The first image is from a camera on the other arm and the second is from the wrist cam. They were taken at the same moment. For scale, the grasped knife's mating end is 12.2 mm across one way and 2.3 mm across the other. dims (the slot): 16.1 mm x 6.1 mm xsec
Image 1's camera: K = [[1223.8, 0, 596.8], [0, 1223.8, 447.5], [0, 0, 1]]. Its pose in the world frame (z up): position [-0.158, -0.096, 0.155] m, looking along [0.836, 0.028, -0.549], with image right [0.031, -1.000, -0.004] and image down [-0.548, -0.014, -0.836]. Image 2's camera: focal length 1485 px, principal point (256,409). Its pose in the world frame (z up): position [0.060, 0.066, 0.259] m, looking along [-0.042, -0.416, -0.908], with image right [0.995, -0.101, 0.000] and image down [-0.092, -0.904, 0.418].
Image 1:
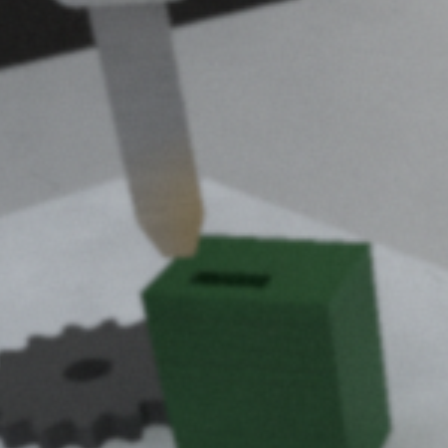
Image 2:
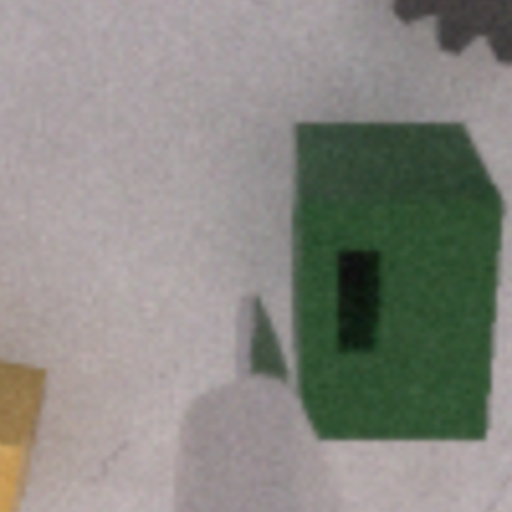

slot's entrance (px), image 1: (230,278)
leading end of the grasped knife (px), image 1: (179,256)
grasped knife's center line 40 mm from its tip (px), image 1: (134,40)
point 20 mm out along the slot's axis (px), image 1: (213,184)
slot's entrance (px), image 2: (358,301)
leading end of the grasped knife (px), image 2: (262,313)
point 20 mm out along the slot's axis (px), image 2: (367,351)
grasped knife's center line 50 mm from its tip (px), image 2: (264,472)
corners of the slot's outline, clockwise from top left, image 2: (339,250), (380,250), (376,350), (336,350)
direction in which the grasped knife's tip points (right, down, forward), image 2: [0.00, -0.42, 0.91]
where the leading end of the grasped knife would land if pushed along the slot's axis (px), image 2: (262,286)
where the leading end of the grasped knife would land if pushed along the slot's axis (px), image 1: (190,309)

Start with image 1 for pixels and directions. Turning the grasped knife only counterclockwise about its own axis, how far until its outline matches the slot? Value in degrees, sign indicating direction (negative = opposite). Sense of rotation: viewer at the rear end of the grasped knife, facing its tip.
-24

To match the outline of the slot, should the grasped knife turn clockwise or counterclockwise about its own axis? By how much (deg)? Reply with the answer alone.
clockwise, 24°

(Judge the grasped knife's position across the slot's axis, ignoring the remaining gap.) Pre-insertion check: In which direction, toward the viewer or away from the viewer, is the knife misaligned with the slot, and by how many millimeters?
Toward the viewer, 11.8 mm

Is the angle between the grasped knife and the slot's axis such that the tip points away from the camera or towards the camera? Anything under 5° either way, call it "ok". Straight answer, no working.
ok

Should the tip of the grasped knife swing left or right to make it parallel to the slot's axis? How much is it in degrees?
0°
